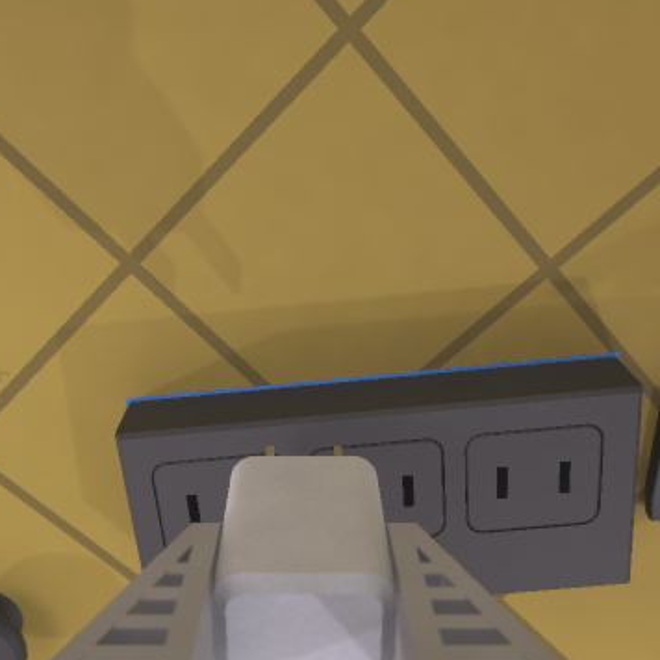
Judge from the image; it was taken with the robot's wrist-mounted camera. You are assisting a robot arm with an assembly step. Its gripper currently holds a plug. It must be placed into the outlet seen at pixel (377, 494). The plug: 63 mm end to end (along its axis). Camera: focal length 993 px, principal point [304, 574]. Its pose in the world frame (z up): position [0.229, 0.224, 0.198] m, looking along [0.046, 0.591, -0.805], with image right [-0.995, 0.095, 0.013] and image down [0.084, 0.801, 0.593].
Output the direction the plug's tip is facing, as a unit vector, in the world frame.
[0.00, 0.13, -0.99]

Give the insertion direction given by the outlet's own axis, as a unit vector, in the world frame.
[0.00, 0.13, -0.99]

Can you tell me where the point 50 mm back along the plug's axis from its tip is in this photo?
[304, 589]

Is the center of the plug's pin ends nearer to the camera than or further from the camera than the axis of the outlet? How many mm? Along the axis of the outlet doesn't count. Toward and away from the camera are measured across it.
nearer, 13.1 mm

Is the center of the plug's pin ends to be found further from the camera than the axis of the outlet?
no

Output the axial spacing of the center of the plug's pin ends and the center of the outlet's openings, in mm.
10.4 mm

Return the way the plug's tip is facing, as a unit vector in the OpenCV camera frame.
[0.00, -0.48, 0.88]

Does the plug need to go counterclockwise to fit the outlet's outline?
Yes

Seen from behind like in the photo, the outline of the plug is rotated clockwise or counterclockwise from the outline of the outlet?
clockwise

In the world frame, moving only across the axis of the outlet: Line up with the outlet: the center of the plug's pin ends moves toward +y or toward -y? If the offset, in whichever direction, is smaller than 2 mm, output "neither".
+y

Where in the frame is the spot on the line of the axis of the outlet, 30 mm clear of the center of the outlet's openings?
[388, 562]

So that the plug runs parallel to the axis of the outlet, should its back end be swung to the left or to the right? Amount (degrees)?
0.0 degrees

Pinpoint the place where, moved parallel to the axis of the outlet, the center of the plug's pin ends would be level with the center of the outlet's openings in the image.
[304, 440]
